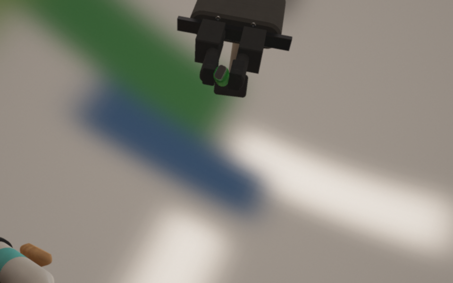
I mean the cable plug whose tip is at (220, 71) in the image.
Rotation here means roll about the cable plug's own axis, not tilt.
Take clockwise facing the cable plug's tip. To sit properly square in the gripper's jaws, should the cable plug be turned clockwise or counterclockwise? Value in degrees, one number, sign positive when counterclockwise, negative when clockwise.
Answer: 16
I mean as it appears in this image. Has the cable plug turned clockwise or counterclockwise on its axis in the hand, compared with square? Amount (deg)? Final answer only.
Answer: clockwise, 16°
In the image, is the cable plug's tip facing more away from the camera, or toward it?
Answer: toward
